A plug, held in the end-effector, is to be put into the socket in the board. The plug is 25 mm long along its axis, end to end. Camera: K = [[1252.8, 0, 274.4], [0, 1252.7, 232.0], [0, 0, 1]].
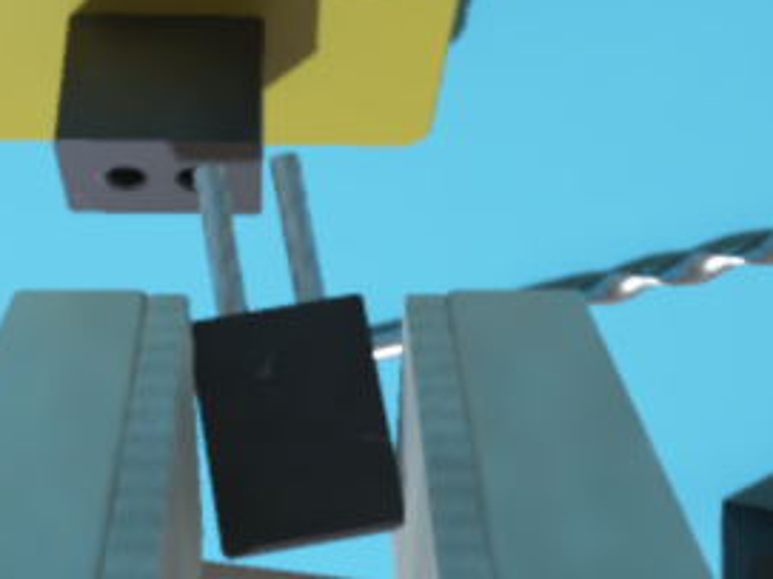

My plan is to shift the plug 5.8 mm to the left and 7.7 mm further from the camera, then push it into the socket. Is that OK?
No. Tilt the plug's tail end 11° to the left and 14° nearer to the camera, pivoting on its tip. Then make that move, and guide it straight in.
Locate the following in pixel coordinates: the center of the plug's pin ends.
(246, 164)
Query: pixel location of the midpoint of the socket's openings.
(161, 179)
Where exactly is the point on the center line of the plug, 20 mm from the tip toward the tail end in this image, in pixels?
(299, 464)
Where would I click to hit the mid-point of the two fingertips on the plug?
(296, 419)
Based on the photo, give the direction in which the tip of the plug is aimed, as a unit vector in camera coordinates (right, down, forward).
[-0.17, -0.94, 0.28]
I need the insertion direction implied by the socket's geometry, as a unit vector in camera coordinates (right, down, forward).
[0.01, -0.86, 0.51]
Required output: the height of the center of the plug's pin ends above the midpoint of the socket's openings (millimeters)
3.5 mm
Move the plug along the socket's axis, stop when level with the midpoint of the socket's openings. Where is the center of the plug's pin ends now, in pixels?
(247, 121)
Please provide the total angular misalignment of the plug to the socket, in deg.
18°
